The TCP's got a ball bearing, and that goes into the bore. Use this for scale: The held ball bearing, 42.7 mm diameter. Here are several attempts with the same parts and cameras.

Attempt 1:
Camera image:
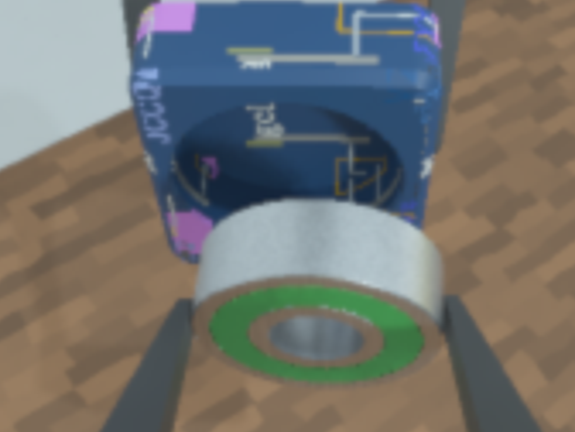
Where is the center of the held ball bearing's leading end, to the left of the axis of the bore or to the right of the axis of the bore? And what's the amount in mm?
7.2 mm right

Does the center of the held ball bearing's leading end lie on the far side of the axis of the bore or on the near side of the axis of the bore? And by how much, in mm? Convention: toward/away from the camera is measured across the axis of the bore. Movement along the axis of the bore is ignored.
0.5 mm to the near side

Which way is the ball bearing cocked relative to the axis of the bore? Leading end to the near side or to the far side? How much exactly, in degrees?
1 degree to the near side
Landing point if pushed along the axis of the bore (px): (324, 181)

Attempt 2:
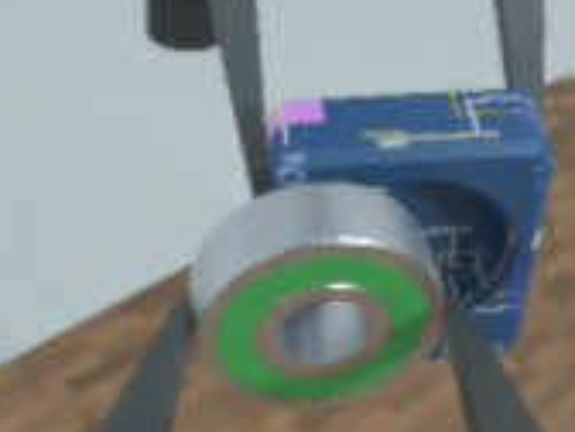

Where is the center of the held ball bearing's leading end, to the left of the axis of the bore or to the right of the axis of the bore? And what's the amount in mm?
18.5 mm left

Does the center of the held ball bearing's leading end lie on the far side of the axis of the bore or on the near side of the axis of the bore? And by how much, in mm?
15.9 mm to the near side
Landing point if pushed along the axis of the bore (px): (304, 223)

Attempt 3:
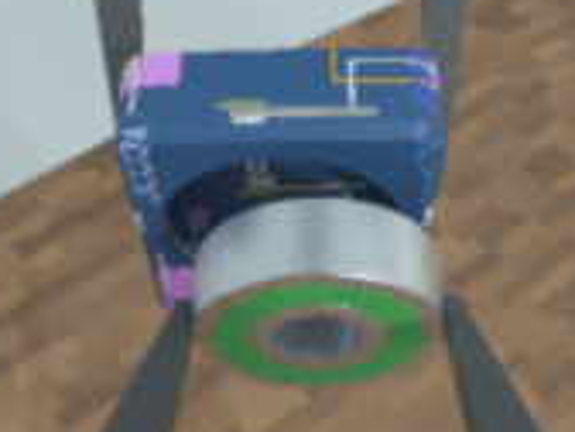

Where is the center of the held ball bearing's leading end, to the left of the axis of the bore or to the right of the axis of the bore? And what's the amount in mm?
6.4 mm right

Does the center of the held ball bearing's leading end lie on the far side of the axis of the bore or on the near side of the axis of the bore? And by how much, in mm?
0.3 mm to the far side

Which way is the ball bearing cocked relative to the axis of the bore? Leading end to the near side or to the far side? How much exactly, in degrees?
0 degrees
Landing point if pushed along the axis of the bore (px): (317, 236)
